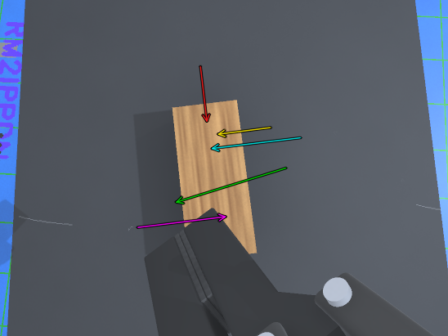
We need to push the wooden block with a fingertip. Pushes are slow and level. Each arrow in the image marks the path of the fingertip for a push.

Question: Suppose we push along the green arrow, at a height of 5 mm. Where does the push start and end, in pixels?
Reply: From (286, 168) to (176, 202)

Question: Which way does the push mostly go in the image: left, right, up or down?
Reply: left

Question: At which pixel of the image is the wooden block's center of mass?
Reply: (213, 178)

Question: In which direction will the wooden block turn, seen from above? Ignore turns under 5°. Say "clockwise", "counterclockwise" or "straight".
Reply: clockwise
